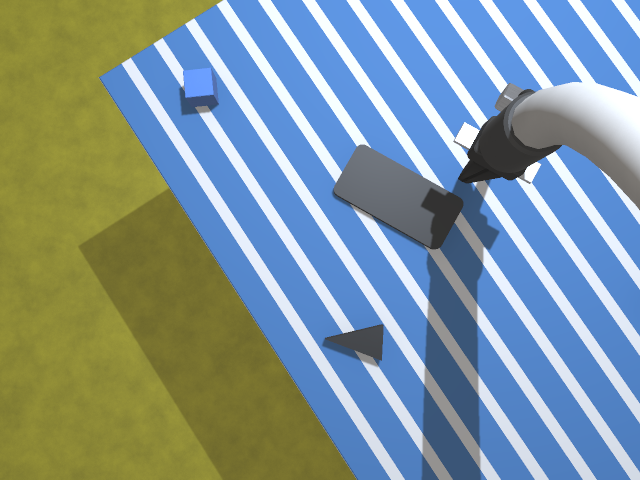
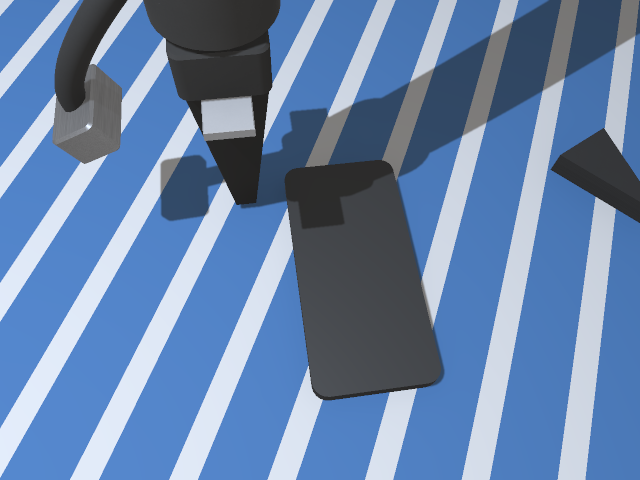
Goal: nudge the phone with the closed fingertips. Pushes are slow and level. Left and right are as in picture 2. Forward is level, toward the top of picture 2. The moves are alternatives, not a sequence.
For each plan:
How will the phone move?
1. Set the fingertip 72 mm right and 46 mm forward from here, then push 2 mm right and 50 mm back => It slides along with almost no turn.
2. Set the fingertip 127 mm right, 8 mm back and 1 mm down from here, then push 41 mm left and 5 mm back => It slides, and turns counterclockwise by about 15° (seen from above).
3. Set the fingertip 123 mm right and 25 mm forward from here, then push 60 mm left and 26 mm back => It slides, and turns counterclockwise by about 25° (seen from above).
